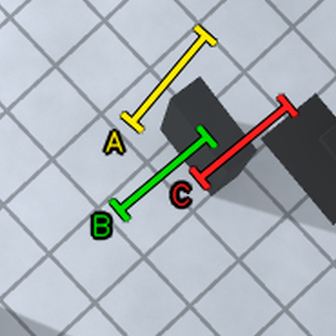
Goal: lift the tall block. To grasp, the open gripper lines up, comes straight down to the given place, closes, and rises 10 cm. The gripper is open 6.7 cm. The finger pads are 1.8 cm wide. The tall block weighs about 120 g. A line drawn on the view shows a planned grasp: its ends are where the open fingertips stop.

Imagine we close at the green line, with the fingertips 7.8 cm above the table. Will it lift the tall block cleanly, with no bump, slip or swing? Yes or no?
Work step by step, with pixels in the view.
Open fingertips: (119, 210) and (206, 136)
Way in: a finger hits the tall block at (203, 117).
Answer: No
